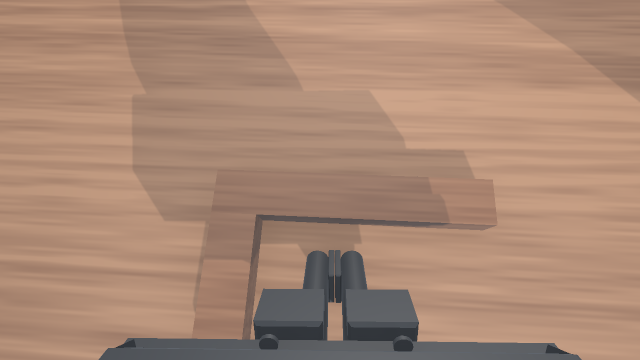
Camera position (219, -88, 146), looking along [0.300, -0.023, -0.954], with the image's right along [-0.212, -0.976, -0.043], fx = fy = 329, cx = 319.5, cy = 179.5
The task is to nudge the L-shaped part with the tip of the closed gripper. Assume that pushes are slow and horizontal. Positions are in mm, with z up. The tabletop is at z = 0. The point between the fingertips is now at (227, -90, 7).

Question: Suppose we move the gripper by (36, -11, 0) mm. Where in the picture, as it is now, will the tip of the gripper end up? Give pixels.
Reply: (340, 175)

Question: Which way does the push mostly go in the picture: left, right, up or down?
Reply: up

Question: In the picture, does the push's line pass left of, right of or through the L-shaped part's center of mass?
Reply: Right of it

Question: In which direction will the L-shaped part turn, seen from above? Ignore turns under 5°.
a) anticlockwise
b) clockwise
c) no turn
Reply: a

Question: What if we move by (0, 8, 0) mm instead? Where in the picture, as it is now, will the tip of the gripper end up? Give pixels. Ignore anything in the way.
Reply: (316, 266)

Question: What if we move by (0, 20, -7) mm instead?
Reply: (289, 274)

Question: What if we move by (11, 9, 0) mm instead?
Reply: (306, 242)
